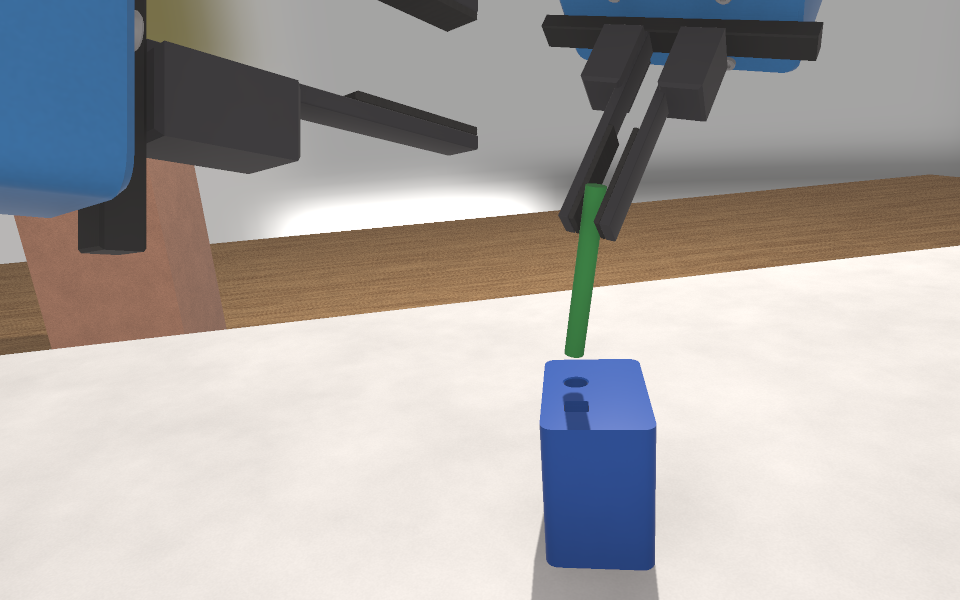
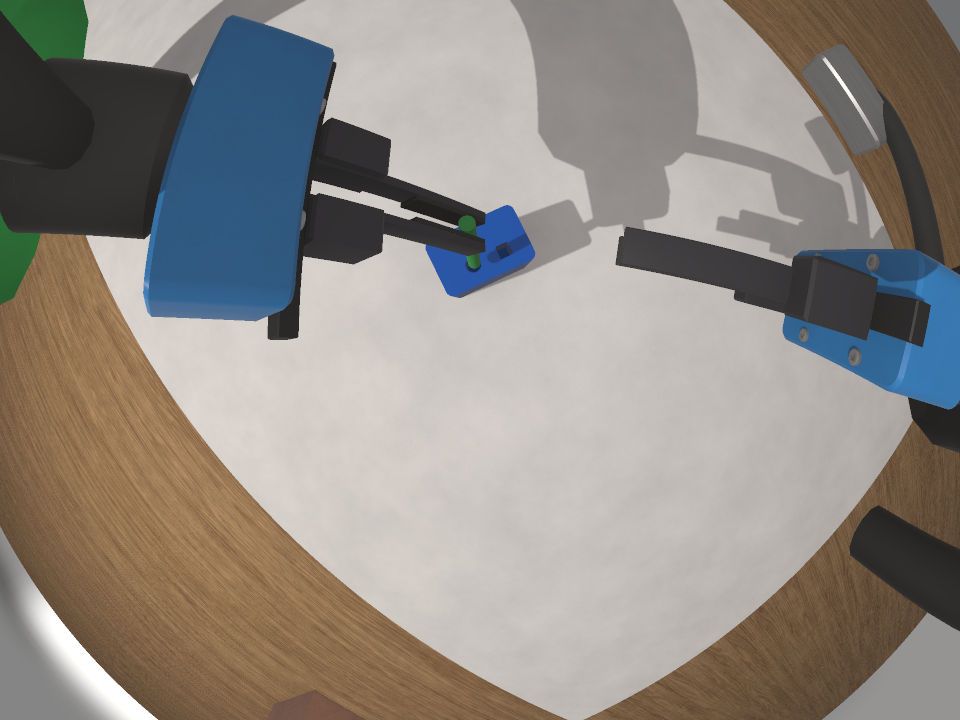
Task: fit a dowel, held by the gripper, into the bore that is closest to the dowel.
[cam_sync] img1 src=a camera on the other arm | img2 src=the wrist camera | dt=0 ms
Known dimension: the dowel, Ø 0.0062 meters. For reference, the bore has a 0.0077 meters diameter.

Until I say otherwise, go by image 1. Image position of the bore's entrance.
(575, 382)
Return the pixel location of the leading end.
(574, 353)
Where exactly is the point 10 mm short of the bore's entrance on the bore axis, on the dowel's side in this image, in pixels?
(575, 353)
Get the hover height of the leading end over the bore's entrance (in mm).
10
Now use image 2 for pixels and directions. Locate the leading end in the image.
(474, 262)
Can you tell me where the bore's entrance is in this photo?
(473, 264)
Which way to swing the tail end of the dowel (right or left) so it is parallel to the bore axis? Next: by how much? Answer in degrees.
0.6° right
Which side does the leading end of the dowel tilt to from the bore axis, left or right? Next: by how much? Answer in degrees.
0.6° right
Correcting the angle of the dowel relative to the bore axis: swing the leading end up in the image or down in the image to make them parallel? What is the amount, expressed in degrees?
9.0° up
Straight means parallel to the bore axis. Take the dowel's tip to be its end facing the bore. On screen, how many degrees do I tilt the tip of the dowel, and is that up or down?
9.0°, up
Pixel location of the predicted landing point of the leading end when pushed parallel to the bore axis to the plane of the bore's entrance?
(475, 264)
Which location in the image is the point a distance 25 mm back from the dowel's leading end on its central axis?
(471, 247)
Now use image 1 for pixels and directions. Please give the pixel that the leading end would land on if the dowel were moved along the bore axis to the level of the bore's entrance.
(574, 382)
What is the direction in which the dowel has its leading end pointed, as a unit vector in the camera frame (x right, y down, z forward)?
[-0.07, 0.93, 0.36]
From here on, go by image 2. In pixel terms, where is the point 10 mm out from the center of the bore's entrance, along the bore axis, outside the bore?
(472, 262)
